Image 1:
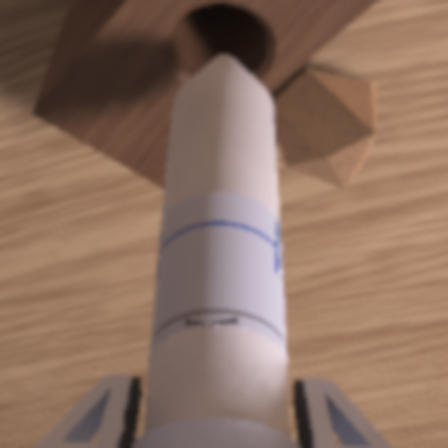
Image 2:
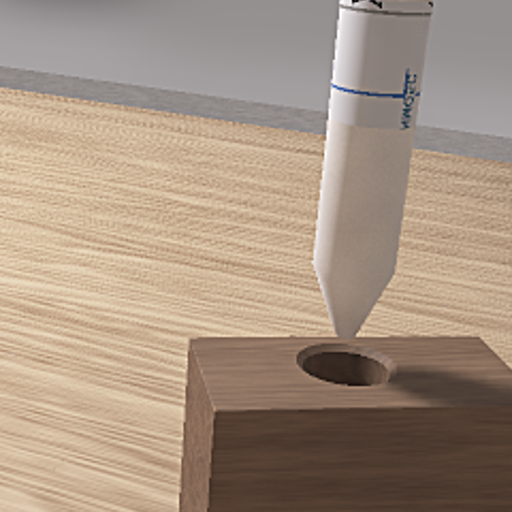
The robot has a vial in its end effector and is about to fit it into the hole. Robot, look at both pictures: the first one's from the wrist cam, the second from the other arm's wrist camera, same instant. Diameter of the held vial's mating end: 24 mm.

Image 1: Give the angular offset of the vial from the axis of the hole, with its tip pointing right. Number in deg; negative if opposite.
0
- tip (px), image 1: (223,64)
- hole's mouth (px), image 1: (219,48)
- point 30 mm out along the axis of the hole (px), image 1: (217,111)
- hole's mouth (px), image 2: (346,363)
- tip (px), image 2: (345,334)
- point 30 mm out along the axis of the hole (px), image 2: (358,269)
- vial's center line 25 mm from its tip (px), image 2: (355,255)
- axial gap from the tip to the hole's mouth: 9.2 mm
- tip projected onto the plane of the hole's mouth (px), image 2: (341,362)
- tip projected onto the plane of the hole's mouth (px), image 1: (224,46)
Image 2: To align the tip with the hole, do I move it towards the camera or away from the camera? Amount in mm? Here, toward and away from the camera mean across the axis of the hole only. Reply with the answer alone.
towards, 0.2 mm
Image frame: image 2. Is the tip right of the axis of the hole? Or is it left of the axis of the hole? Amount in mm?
left, 1.4 mm
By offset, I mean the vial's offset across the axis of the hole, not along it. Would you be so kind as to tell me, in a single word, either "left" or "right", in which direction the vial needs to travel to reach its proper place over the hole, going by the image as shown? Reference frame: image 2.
right
